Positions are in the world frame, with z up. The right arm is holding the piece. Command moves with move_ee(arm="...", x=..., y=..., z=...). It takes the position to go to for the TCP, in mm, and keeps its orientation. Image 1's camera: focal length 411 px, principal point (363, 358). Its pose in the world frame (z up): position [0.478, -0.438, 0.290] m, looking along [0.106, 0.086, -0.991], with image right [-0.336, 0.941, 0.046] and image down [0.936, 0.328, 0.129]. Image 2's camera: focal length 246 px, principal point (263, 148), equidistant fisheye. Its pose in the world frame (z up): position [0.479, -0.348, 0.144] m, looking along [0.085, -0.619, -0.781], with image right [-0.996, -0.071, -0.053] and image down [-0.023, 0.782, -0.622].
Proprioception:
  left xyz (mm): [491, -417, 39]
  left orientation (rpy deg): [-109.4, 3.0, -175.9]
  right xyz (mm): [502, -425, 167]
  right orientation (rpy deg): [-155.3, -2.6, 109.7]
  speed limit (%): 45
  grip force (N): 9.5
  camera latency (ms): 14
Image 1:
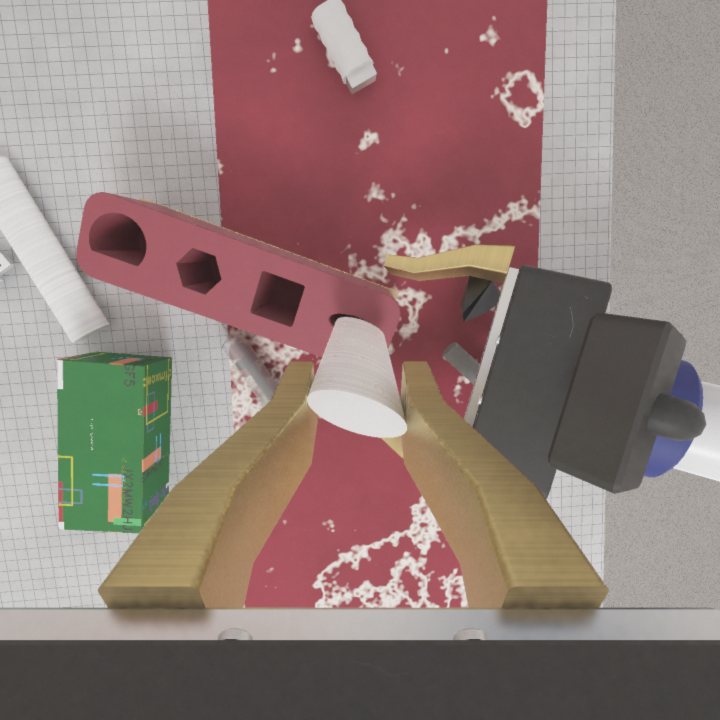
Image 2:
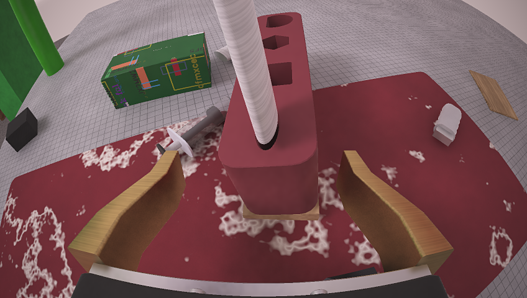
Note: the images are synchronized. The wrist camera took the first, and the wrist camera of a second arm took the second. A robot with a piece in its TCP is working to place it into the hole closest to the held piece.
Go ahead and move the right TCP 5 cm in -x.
move_ee(arm="right", x=452, y=-425, z=167)

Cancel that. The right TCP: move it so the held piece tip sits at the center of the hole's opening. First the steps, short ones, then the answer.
Now at [502, -425, 167]
Move by [0, -4, -8]
x: 502 + 0 = 502
y: -425 - 4 = -429
z: 167 - 8 = 159
Answer: move_ee(arm="right", x=502, y=-429, z=159)
